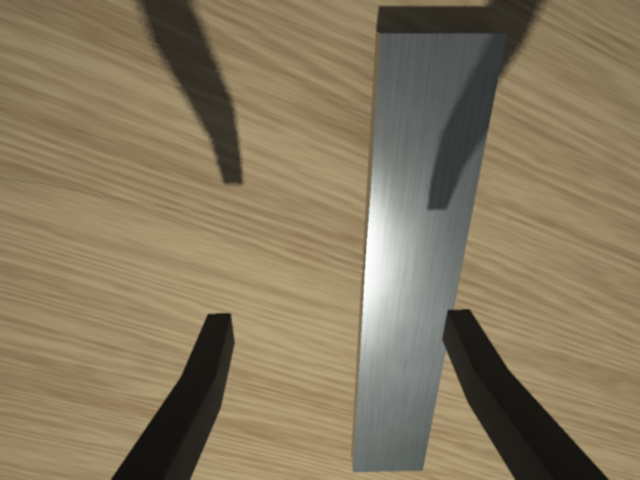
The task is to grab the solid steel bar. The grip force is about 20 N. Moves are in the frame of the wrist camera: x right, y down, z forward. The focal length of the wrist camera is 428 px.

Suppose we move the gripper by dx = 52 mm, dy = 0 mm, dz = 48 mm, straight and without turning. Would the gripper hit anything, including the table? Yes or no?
No

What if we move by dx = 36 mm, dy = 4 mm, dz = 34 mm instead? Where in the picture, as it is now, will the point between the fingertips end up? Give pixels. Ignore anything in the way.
(420, 321)

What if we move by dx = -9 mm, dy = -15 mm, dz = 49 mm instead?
(315, 272)

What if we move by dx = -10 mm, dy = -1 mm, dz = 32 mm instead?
(313, 309)

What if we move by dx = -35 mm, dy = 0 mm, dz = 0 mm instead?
(240, 327)

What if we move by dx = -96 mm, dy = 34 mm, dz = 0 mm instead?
(64, 423)

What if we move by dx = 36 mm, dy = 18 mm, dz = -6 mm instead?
(448, 385)

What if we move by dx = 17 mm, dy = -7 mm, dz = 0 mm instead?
(388, 306)
